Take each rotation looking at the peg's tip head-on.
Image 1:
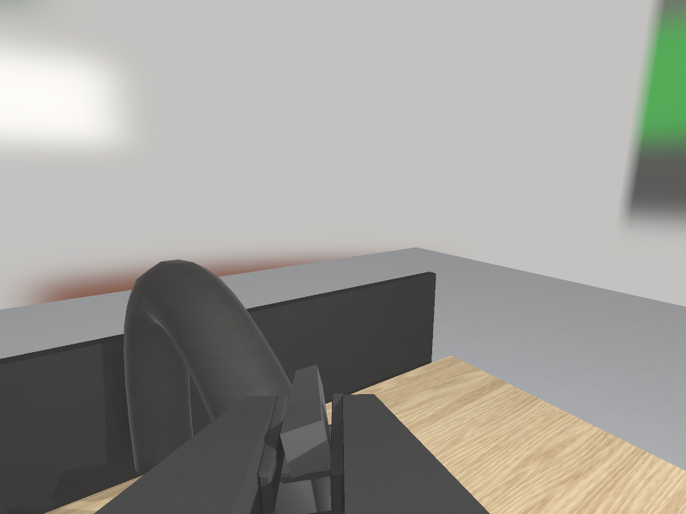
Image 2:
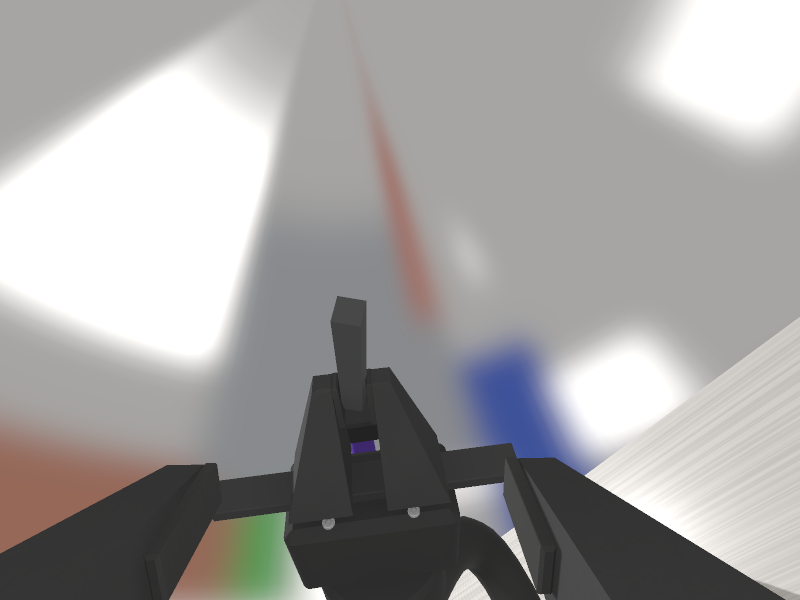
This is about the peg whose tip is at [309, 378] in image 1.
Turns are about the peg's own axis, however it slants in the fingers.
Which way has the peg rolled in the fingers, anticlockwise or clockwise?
Clockwise
